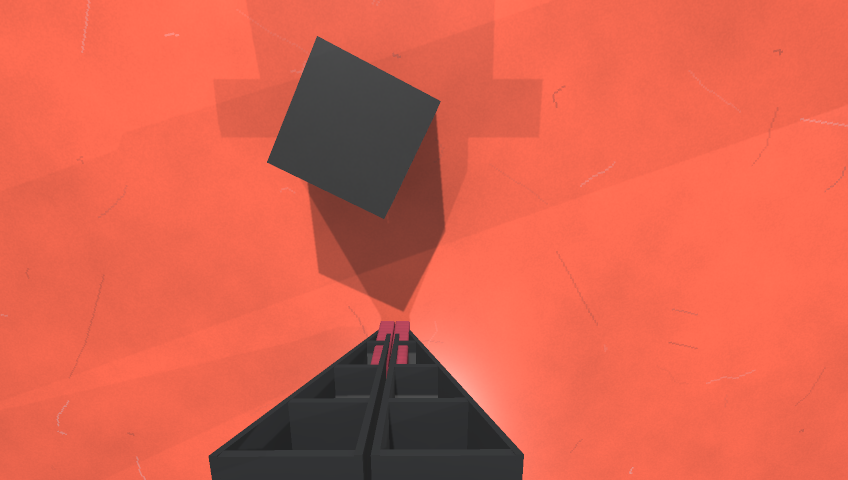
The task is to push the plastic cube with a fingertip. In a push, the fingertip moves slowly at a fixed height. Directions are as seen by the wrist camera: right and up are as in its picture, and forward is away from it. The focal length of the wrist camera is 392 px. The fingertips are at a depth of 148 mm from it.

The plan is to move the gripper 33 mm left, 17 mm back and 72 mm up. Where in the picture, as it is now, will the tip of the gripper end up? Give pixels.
(292, 137)

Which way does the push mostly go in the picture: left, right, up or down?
up

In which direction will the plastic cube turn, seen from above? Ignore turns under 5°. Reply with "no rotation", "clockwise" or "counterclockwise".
clockwise

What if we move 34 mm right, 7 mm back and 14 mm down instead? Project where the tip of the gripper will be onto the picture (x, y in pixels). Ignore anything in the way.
(488, 380)

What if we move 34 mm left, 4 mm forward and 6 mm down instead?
(308, 351)
